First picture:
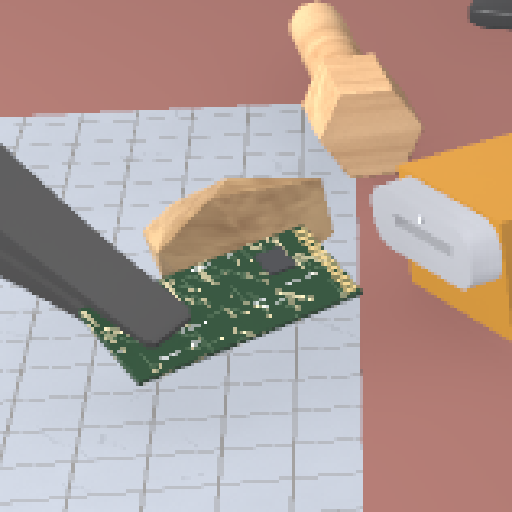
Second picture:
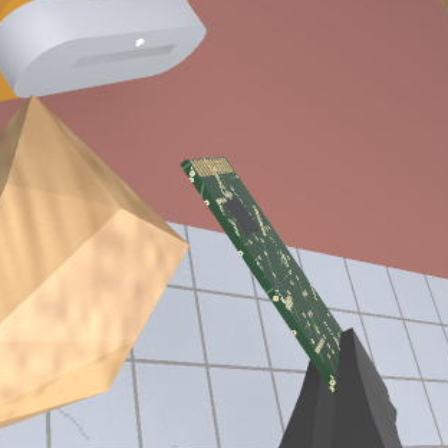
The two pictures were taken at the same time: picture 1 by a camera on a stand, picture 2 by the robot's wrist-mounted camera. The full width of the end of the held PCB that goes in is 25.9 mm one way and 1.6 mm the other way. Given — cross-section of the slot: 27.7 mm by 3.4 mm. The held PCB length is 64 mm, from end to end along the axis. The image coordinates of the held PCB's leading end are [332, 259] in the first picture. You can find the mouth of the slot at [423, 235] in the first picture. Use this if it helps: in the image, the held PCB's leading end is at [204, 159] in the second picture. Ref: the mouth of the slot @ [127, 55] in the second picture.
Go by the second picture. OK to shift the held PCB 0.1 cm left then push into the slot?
No. Tilt the held PCB's rear end 4° towards the camera, pivoting on its leading end. Roll it 25° counterclockwise, as seen from its rear end. Then make that move, and slide it straight in.
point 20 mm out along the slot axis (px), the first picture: [356, 255]
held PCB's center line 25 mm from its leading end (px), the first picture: [248, 292]
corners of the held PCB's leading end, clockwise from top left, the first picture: [303, 224], [363, 290], [362, 294], [302, 228]
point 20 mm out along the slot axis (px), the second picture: [180, 134]
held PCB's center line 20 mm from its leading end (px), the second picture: [260, 244]
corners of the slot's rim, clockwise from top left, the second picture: [78, 57], [177, 44], [168, 53], [70, 68]
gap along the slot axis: 2.7 cm
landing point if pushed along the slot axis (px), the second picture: [130, 51]
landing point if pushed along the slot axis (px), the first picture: [422, 231]

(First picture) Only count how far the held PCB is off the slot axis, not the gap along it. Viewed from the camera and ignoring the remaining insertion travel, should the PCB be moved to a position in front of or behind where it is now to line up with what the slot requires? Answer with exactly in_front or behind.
behind
